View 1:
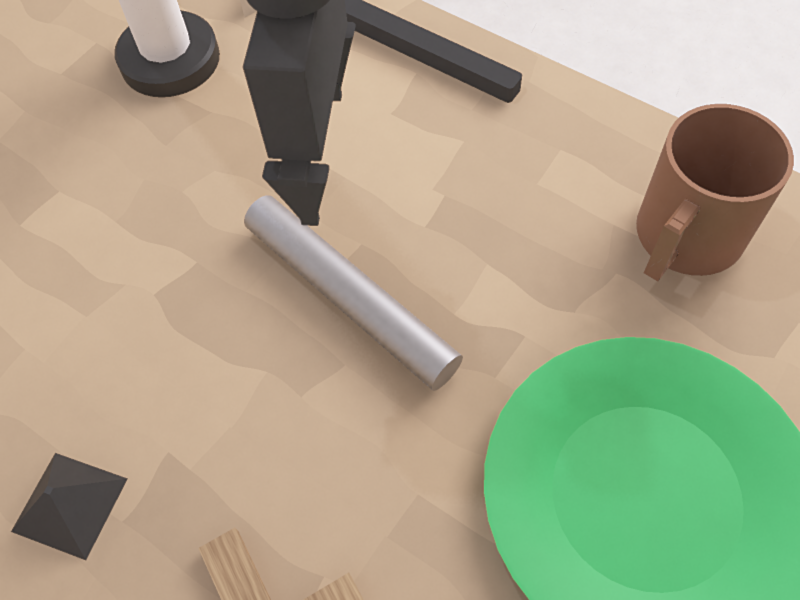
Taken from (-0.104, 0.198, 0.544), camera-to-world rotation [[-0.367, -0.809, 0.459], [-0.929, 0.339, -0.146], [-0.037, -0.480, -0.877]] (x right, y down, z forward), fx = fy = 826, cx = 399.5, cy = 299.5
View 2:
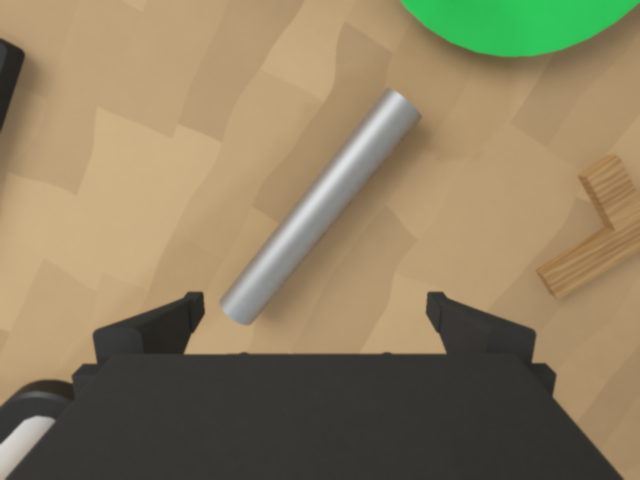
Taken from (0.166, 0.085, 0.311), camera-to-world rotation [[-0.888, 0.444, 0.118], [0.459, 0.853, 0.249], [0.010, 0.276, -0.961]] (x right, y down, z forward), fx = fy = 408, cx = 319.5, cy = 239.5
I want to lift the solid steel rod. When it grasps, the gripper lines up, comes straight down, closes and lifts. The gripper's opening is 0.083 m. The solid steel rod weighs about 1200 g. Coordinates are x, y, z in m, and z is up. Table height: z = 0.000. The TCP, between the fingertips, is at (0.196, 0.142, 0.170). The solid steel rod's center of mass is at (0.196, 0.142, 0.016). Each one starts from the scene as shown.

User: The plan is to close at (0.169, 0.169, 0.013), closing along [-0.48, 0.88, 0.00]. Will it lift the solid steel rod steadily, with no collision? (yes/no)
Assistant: no

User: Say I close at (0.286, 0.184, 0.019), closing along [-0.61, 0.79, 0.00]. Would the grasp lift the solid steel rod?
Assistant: No.

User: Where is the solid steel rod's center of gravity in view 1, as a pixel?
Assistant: (348, 288)

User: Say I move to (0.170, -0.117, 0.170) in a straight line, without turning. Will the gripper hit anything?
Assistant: No
